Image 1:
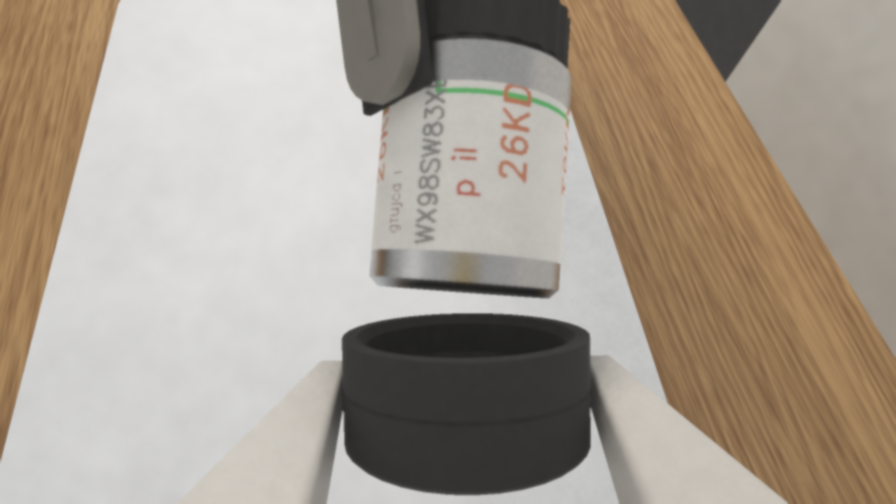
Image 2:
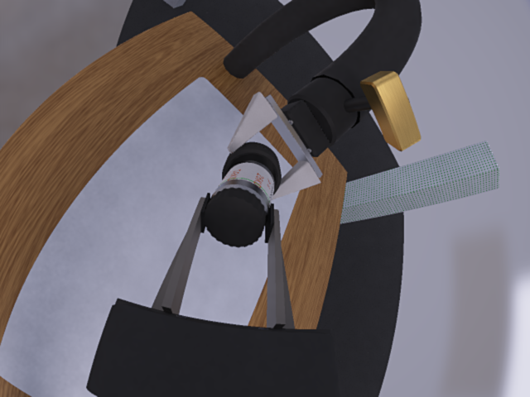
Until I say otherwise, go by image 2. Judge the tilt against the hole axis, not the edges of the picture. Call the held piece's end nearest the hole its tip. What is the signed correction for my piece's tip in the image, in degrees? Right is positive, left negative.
-8°

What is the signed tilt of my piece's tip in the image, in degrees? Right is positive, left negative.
8°

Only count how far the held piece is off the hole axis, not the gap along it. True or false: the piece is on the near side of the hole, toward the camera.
False
